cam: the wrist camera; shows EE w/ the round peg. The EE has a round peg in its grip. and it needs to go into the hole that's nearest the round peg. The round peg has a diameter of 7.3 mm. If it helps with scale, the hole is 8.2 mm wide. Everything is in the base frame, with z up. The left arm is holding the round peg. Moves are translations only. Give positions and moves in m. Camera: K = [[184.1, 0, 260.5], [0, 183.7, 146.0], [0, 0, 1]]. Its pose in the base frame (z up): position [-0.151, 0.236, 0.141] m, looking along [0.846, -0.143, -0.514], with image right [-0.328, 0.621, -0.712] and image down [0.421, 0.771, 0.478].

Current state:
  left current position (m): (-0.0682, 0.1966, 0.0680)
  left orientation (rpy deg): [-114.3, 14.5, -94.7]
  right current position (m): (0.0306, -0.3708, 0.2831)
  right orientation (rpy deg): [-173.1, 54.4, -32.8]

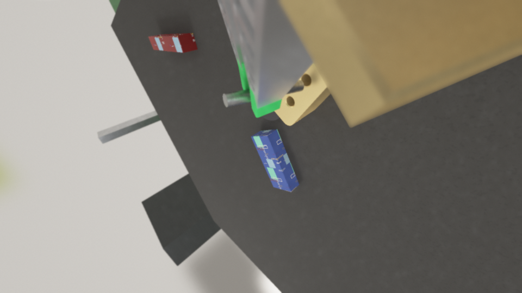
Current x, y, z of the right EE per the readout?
(0.0306, -0.3708, 0.2831)
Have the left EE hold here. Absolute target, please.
(-0.0682, 0.1966, 0.0680)
